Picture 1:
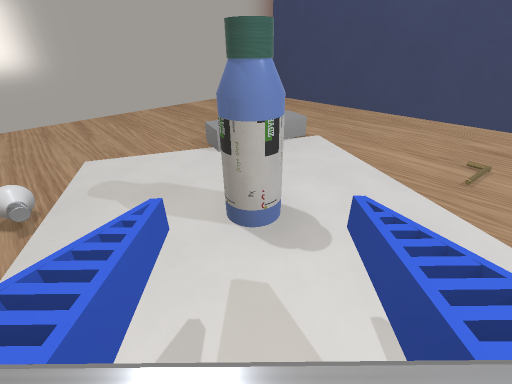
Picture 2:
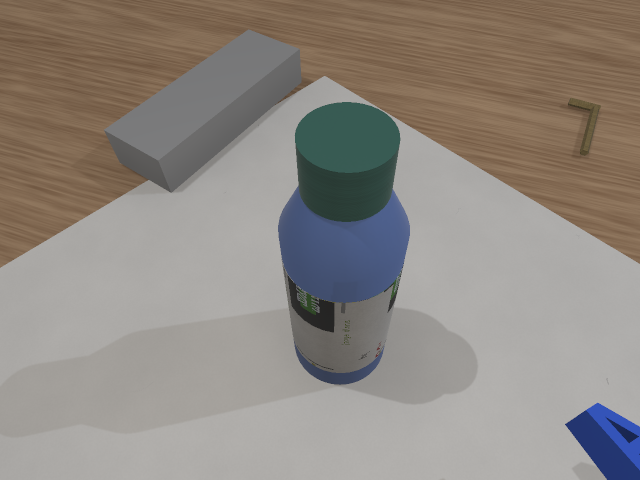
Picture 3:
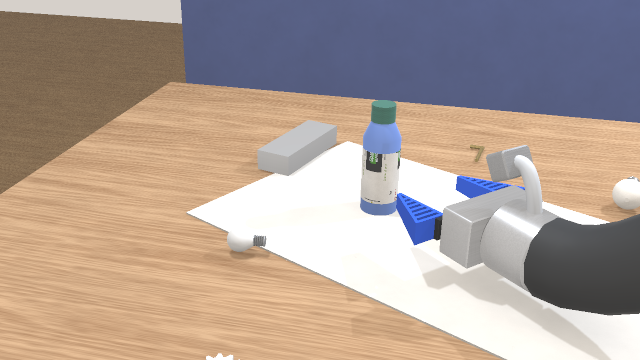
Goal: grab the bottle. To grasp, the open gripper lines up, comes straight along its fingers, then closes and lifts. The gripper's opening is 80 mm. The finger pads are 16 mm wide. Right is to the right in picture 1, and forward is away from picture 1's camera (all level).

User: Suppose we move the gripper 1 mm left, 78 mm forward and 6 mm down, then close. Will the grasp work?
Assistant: Yes

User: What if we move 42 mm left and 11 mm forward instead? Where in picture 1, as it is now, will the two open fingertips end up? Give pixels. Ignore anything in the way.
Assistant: (84, 201) and (252, 199)

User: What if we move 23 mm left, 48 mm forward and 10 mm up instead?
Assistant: (148, 152) and (287, 150)

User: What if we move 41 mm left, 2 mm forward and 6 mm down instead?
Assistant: (79, 223) and (254, 221)

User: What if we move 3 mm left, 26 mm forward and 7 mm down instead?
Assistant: (177, 196) and (326, 194)
